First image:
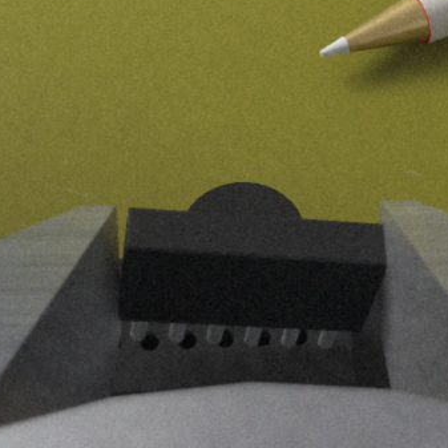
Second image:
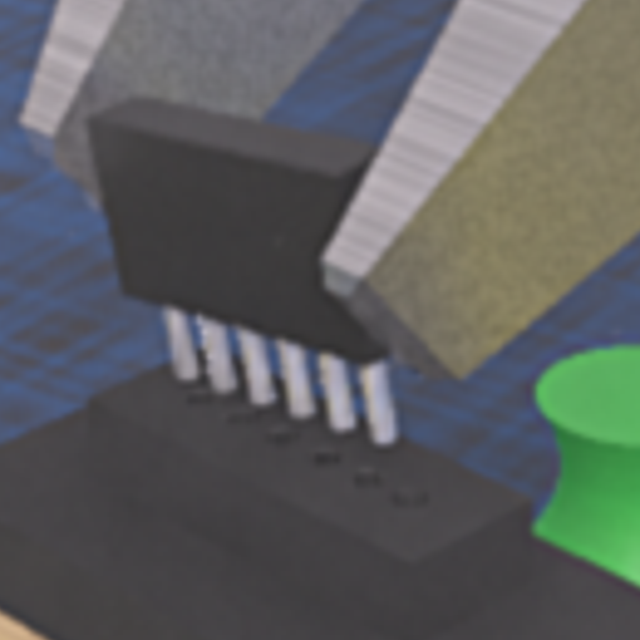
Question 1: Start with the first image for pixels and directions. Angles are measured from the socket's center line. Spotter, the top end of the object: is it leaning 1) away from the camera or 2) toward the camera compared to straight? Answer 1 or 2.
1
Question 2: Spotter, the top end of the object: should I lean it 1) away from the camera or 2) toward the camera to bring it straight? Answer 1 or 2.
2
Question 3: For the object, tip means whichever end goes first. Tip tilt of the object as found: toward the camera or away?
As found, the tip is tilted 3° toward the camera.
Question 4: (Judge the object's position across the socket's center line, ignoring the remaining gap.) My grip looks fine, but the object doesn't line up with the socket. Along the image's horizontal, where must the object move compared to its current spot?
To the left of it.
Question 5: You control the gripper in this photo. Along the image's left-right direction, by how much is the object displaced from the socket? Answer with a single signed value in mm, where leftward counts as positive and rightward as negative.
-3.6 mm
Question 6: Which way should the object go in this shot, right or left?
It should go left.
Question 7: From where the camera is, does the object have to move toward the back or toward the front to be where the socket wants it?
back
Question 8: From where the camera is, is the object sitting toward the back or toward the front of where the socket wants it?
front
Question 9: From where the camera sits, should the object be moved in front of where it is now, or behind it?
behind
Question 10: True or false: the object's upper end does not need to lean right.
true
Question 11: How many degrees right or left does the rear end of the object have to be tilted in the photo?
8° left.
